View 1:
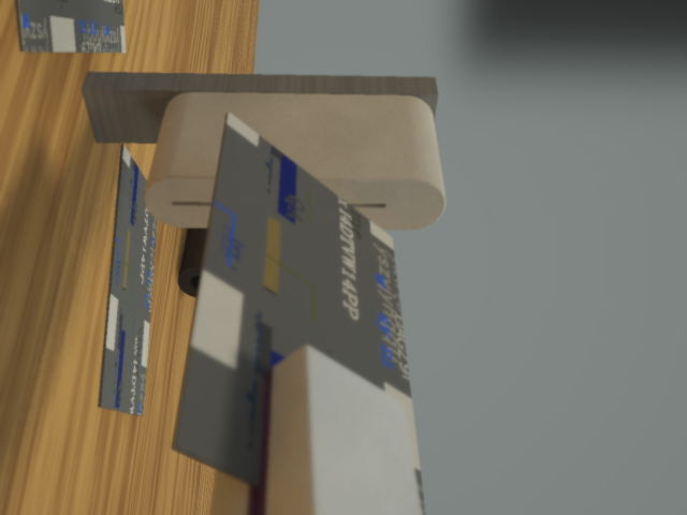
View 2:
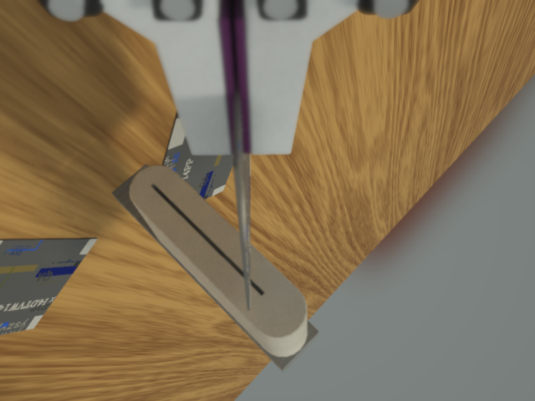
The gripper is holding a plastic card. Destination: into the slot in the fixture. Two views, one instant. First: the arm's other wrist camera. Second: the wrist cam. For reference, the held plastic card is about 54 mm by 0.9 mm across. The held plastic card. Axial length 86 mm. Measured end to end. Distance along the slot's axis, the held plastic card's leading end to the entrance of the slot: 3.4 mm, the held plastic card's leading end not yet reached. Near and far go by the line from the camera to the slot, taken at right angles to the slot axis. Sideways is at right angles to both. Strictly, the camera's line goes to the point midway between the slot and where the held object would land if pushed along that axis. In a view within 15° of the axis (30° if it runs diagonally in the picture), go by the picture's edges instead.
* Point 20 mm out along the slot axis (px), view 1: (275, 262)
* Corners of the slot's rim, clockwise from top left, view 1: (175, 201), (382, 204), (381, 207), (176, 205)
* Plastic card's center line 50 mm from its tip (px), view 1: (315, 337)
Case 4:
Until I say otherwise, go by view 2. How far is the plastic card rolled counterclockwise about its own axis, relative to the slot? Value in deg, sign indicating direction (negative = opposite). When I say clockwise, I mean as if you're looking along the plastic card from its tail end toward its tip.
-44
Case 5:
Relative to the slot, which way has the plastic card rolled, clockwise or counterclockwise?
Clockwise
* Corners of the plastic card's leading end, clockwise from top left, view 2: (247, 158), (250, 158), (250, 306), (247, 306)
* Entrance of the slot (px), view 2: (204, 236)
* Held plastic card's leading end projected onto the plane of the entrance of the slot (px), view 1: (315, 170)
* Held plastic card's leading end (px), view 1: (315, 179)
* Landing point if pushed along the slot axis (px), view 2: (249, 231)
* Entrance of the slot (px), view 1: (279, 204)
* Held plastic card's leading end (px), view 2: (248, 227)
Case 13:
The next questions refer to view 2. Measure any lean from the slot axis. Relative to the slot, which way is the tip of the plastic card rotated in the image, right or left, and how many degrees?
Left, 5 degrees
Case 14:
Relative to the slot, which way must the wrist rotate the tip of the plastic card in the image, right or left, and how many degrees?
Right, 5 degrees
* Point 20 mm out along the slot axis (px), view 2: (193, 213)
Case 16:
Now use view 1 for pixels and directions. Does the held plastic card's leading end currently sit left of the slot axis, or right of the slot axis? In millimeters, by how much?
Right, 9 mm
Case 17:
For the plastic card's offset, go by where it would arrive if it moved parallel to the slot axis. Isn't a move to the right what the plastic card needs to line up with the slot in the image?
No
